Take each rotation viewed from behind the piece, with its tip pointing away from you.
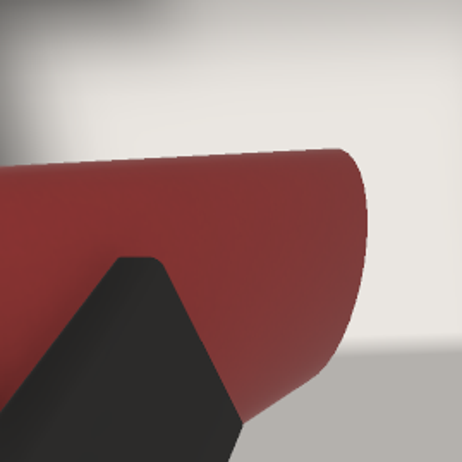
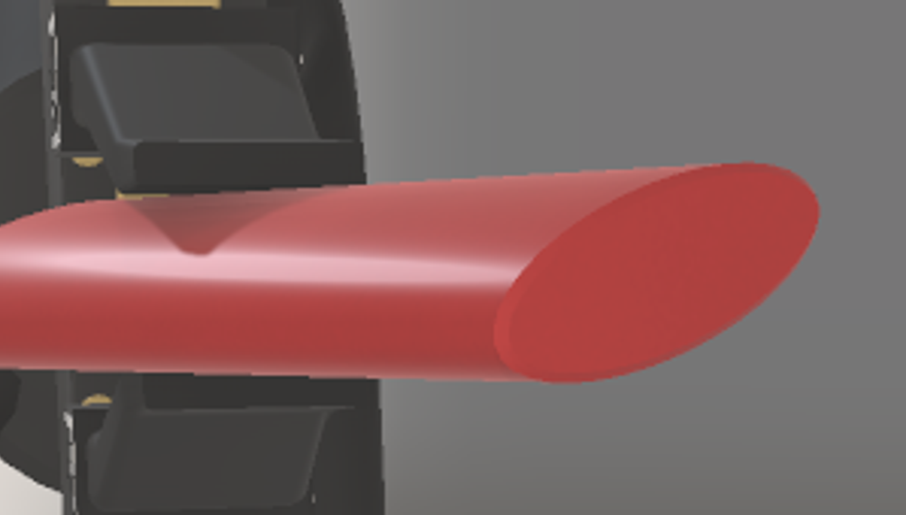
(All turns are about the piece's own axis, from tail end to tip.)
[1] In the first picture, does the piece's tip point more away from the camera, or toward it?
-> Away

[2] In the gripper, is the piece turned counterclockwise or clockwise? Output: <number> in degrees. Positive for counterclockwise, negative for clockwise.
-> -17
